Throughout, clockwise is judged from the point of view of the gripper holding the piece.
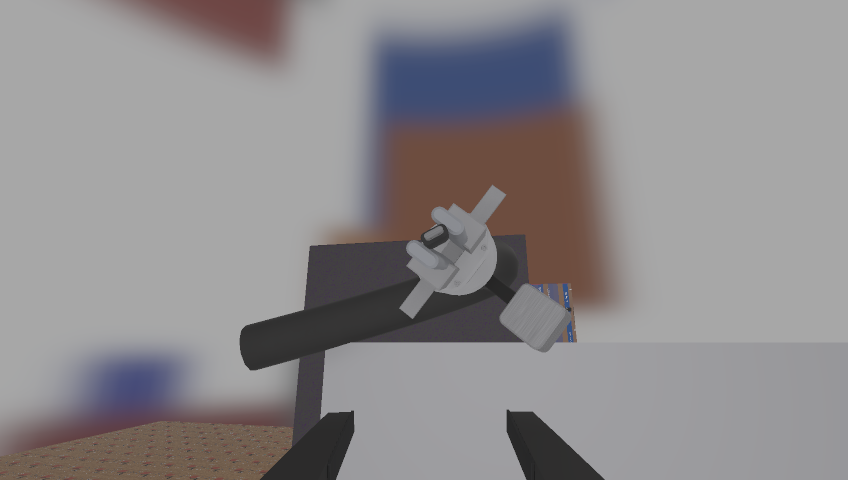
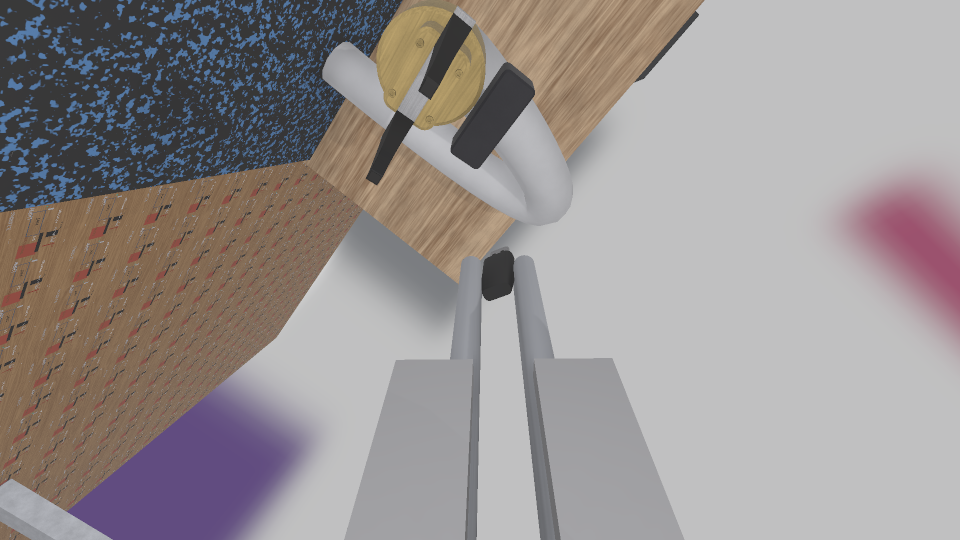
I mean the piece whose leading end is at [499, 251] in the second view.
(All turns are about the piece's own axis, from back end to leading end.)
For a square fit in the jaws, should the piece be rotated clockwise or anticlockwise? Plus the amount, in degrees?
24.8° clockwise
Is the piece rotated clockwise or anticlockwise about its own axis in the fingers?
anticlockwise
